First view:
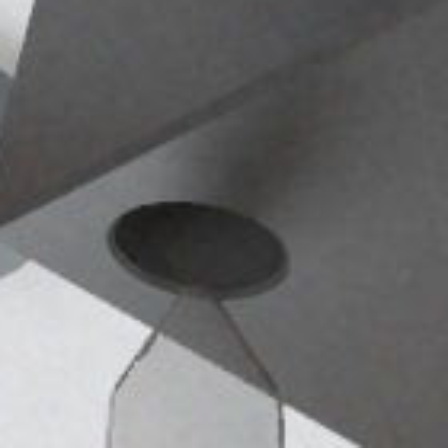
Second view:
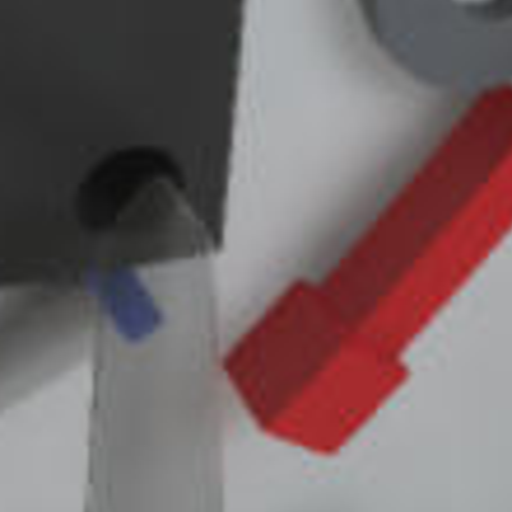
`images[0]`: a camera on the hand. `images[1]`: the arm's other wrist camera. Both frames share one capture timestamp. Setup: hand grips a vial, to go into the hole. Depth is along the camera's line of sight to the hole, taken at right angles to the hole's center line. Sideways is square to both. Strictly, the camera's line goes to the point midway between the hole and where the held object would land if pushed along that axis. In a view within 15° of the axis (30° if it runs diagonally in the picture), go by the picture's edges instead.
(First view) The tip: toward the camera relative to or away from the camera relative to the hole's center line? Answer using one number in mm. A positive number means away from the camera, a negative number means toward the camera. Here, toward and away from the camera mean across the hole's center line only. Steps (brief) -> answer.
The first view: tip at [197, 300], hole at [197, 252]
The second view: tip at [158, 184], hole at [131, 195]
Let g be the gap along the axis, d the offset away from the first view's camera, and s the offset to the right in the first view
s ≈ 0.6 mm
In the first view it looks 3.9 mm out along the axis: 0.87 g + 0.49 d = 3.9
In the second view it looks 3.7 mm across the axis (right is positive): 0.98 d - 0.19 s = 3.7
Solving: g = 2.3 mm, d = 3.9 mm
Answer: 3.9
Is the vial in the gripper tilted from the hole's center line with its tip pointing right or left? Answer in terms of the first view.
Left
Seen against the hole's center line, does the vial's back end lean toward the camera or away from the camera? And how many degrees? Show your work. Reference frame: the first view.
If it were straight, the vial would be seen about 62° from end-on
It's seen about 42° from end-on
Its back end leans 62 - 42 = 20° toward the camera, so its tip points away from the camera
Answer: Toward, 20°
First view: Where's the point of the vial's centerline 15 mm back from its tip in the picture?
[195, 438]
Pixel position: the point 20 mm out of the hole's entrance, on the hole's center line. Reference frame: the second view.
[185, 285]
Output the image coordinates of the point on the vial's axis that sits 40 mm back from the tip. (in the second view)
[155, 428]
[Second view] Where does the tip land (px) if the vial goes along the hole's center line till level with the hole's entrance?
[152, 174]
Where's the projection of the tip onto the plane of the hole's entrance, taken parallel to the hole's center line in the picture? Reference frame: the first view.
[200, 276]
